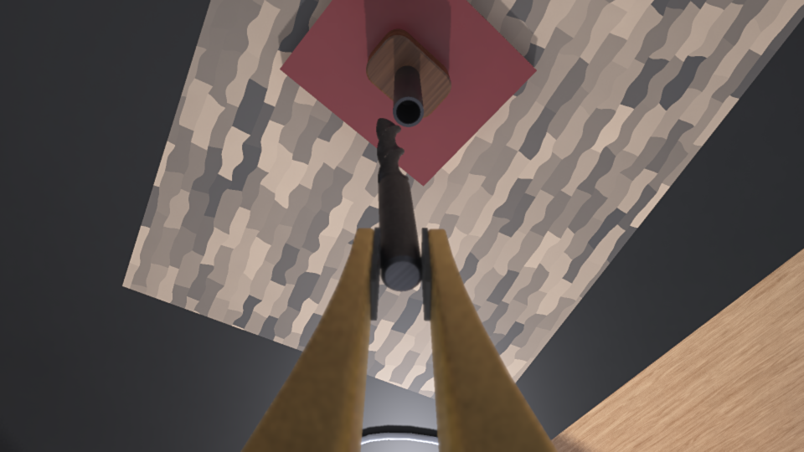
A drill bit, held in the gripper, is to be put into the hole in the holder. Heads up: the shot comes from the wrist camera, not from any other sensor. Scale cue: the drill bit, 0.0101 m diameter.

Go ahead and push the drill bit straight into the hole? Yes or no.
No. Swing the drill bit's back end 2.9 degrees left, pivoting on its leading end. Move the drill bit 8.2 mm right and 3.2 mm to the near side. Then guide it straight in.
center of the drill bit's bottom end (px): [388, 125]
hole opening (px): [408, 112]
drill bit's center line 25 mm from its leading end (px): [390, 147]
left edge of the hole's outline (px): [396, 111]
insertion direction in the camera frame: [-0.01, -0.48, 0.88]
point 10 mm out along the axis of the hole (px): [408, 119]
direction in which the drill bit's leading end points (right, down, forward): [-0.06, -0.48, 0.88]
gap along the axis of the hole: 8.8 mm
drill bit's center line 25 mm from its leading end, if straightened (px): [386, 147]
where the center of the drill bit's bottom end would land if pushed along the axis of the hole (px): [388, 119]
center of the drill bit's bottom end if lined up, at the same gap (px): [408, 118]
